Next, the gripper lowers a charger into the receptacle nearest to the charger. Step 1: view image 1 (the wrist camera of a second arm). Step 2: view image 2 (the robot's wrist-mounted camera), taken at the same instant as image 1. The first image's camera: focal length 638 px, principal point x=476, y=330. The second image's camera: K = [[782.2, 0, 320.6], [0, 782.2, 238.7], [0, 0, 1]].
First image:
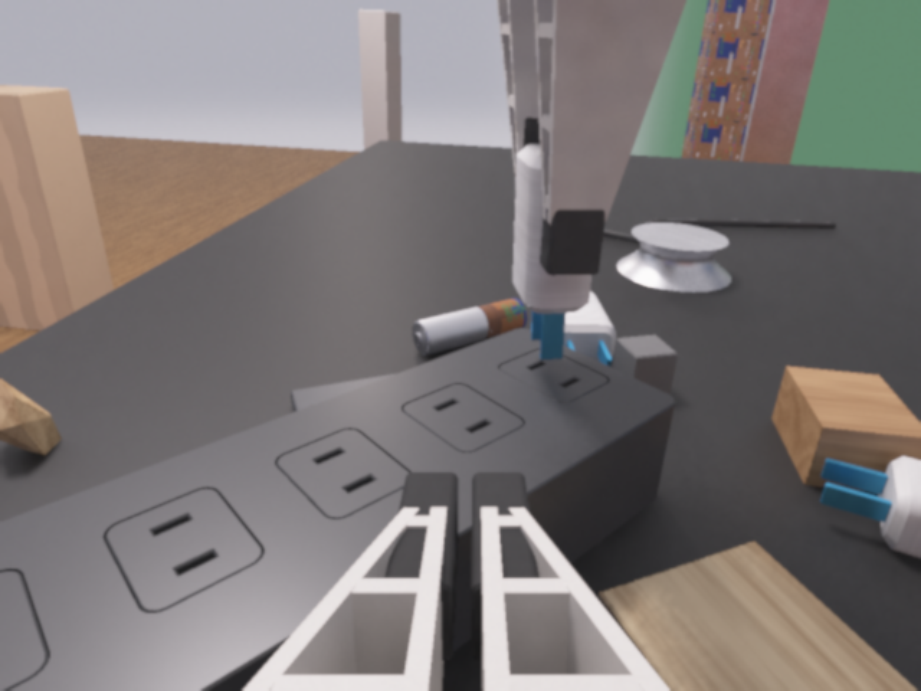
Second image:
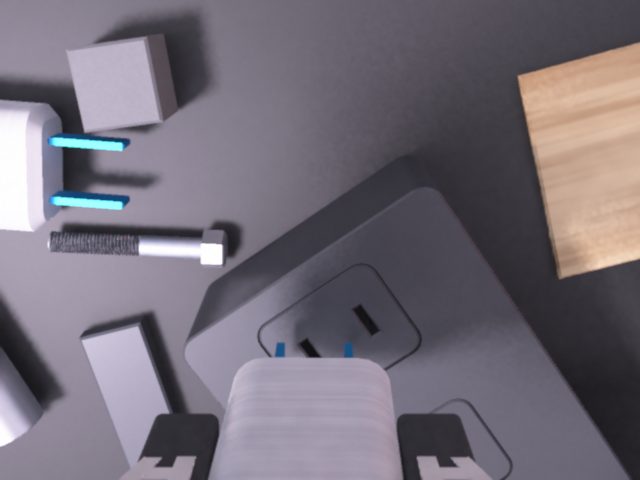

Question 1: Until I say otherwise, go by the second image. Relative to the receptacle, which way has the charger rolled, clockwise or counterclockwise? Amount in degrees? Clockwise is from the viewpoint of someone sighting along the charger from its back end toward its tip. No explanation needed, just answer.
Clockwise, 35°
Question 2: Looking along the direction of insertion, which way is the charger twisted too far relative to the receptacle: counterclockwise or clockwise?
clockwise
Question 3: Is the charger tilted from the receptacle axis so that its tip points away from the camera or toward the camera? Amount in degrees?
Toward, 1°
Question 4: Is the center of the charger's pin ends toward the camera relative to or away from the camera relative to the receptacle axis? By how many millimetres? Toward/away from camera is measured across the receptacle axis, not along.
Away, 1.3 mm
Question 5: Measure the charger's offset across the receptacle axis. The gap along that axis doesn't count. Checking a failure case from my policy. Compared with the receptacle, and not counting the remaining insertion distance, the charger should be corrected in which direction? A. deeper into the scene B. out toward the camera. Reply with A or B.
B
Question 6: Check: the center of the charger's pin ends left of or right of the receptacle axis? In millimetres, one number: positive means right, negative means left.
-4.9
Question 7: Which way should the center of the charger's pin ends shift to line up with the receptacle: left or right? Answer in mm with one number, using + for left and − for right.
-4.9
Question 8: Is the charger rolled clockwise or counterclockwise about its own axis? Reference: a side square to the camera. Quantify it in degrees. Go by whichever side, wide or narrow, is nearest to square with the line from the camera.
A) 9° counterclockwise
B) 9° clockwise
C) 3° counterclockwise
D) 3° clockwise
C
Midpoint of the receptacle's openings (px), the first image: x=553, y=373
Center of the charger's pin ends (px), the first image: x=546, y=349
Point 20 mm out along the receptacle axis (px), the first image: x=559, y=309
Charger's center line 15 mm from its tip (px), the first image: x=548, y=301
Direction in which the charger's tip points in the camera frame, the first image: [-0.01, 0.91, 0.42]
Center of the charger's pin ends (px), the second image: x=314, y=356
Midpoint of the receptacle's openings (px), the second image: x=339, y=338
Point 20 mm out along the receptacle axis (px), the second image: x=342, y=385
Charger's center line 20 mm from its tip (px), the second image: x=311, y=411
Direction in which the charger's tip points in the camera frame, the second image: [0.02, -0.31, 0.95]
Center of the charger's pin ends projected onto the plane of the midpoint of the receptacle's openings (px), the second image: x=314, y=345
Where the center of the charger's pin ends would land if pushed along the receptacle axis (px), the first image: x=544, y=365
